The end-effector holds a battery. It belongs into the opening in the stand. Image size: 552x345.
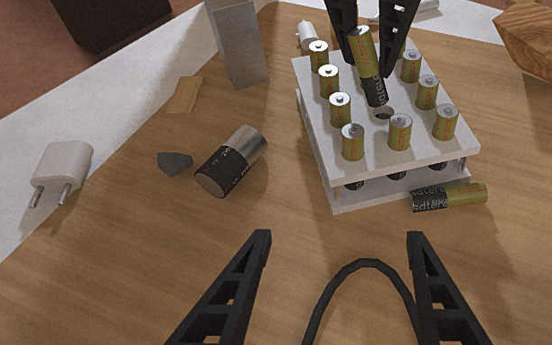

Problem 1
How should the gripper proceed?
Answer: Swing the battery's top 16° right and 9° closer to the camera, pivoting on its tip. Shift the battery 3.8 mm right and 3.7 mm farther from the camera. Then slide it straight in.
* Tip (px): (378, 101)
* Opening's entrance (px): (383, 112)
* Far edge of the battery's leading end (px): (379, 95)
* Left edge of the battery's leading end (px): (368, 103)
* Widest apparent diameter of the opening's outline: 21 px
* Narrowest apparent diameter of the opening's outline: 14 px
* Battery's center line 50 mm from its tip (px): (358, 30)
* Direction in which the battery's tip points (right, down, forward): [0.29, 0.73, 0.62]
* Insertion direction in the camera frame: [0.03, 0.64, 0.77]
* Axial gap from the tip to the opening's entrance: 12.4 mm
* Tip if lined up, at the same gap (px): (384, 98)
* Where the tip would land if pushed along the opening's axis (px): (377, 115)
